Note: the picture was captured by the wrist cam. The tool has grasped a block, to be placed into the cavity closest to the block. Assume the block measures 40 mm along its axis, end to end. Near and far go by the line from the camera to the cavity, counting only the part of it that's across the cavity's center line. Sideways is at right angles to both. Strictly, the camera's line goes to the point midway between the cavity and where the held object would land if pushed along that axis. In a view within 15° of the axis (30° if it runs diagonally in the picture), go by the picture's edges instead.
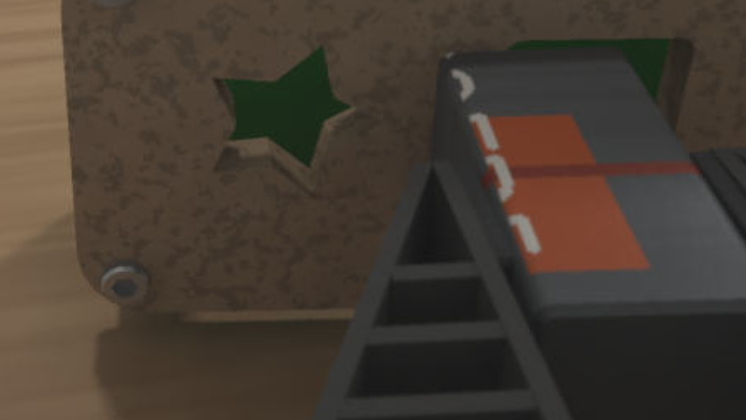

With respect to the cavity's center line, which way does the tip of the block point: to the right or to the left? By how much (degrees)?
Right, 1 deg

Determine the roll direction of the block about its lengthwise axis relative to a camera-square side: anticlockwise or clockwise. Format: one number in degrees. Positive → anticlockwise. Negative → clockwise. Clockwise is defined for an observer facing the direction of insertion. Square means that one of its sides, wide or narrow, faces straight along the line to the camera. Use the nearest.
-25

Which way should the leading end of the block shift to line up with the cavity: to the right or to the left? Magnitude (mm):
Right, 6 mm

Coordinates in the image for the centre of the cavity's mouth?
(587, 119)

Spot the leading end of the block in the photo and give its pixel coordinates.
(520, 123)

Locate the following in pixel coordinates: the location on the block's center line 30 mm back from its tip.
(607, 315)

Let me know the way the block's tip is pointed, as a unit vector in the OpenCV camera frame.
[0.00, -0.50, 0.87]

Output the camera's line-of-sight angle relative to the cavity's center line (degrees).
38 deg

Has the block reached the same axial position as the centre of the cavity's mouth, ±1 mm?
Yes

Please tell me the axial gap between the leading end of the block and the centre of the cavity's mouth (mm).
0 mm

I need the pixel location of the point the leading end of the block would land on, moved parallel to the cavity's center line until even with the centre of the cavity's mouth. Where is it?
(519, 121)
